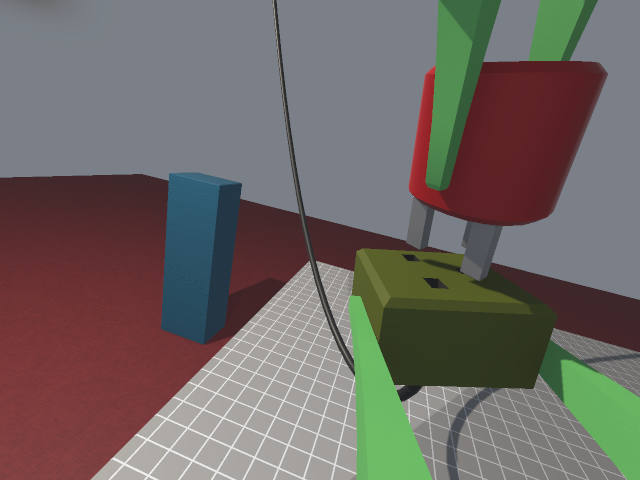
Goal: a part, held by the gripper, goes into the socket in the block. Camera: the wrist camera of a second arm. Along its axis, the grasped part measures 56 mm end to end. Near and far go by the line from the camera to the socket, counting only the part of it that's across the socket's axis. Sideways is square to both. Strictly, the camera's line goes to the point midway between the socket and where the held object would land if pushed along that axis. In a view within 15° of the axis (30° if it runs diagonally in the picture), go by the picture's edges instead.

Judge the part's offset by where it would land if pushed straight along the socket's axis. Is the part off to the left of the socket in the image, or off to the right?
It's off to the right.

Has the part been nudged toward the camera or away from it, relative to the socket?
Away from it

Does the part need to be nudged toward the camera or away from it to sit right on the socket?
Toward it

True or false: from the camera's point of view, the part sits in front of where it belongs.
False

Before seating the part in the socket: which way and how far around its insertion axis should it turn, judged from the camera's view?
clockwise 31.3°

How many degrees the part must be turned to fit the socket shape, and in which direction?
31.3° clockwise

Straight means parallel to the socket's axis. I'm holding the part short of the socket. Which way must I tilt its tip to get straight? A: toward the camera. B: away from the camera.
A

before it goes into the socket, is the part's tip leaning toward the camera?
no

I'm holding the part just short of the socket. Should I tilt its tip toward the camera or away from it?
Toward the camera.

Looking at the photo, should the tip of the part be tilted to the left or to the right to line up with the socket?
To the right.
